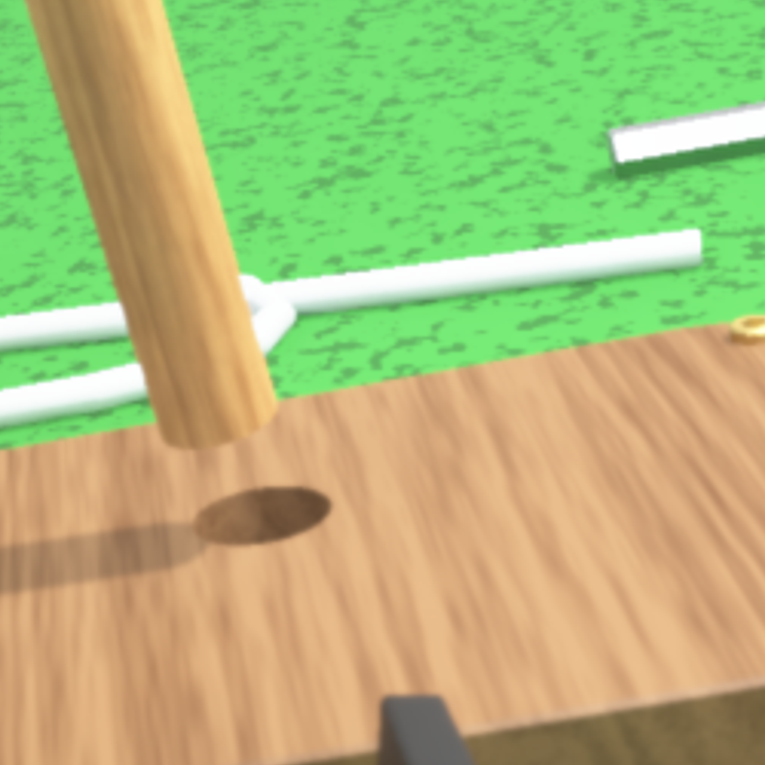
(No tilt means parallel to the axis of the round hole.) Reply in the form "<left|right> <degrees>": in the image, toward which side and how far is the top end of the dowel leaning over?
left 6

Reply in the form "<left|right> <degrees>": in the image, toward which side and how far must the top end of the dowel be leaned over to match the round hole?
right 6

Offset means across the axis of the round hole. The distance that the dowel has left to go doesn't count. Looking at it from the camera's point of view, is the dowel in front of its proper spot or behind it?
front

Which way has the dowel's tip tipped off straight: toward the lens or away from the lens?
Away from the lens, by 3°.

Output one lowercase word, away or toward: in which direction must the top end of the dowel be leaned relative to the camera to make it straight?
away

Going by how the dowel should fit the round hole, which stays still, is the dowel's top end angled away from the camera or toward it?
The top end is angled 3 degrees toward the camera.

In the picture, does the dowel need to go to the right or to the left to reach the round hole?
It needs to go to the right.

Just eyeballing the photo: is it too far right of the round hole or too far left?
It's too far left.
